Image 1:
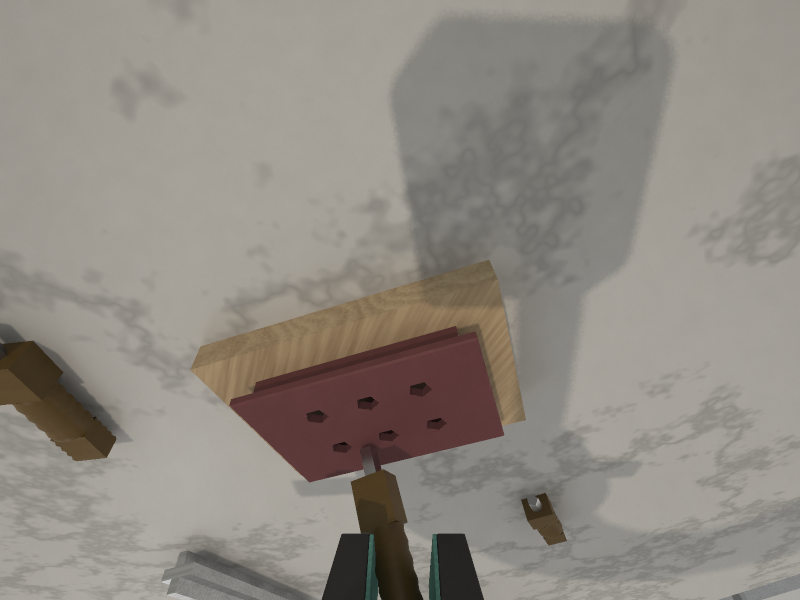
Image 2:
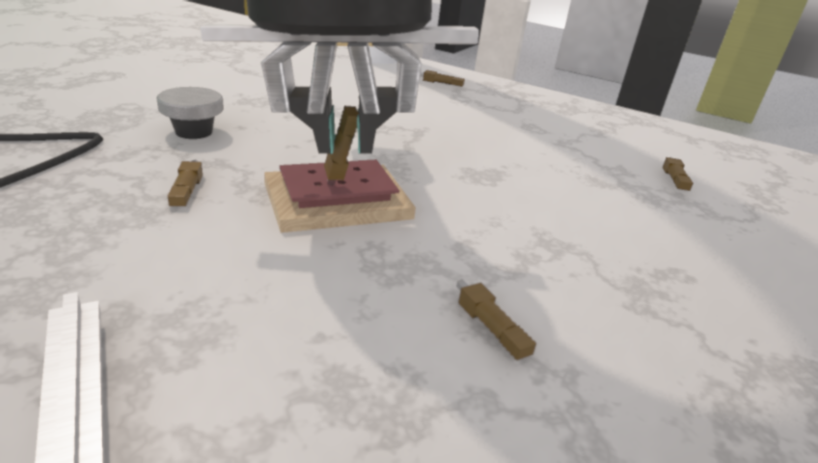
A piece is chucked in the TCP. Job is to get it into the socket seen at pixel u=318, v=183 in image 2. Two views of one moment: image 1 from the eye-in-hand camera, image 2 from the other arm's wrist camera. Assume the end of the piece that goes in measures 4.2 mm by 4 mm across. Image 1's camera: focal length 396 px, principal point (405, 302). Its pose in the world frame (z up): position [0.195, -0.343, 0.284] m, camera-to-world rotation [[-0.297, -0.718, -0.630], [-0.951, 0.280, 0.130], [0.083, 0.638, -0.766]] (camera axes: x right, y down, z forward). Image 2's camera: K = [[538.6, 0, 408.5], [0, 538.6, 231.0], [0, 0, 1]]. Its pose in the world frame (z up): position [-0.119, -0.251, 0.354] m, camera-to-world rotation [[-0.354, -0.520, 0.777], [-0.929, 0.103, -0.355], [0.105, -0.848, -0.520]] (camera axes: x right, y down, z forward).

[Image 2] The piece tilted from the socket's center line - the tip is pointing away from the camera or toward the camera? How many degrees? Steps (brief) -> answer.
If it were straight, the piece would be seen about 63° from end-on
It's seen about 49° from end-on
Its rear end leans 63 - 49 = 14° toward the camera, so its tip points away from the camera
Answer: Away, 14°
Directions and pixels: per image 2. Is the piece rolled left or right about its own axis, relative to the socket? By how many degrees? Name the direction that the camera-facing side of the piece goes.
0°
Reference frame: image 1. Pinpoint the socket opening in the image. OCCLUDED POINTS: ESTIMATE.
(341, 447)
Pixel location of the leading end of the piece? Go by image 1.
(367, 448)
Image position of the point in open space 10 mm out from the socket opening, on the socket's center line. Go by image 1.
(340, 489)
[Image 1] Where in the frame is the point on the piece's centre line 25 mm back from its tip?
(394, 568)
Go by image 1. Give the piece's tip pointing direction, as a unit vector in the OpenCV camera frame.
[-0.28, -0.78, 0.56]
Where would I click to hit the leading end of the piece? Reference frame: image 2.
(330, 183)
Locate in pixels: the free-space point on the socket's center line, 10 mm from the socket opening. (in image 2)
(318, 165)
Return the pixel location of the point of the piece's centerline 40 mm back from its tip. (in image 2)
(350, 117)
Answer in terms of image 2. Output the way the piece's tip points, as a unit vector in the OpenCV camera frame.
[-0.32, 0.67, 0.68]
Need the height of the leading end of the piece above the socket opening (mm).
0.8 mm
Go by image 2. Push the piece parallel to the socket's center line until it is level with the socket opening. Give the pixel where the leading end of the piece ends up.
(330, 184)
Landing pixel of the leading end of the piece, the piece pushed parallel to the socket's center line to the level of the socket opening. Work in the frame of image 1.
(367, 445)
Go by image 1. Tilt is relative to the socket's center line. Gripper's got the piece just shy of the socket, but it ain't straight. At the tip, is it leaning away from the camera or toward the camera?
Toward
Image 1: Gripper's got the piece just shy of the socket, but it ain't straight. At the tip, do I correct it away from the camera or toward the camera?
Away
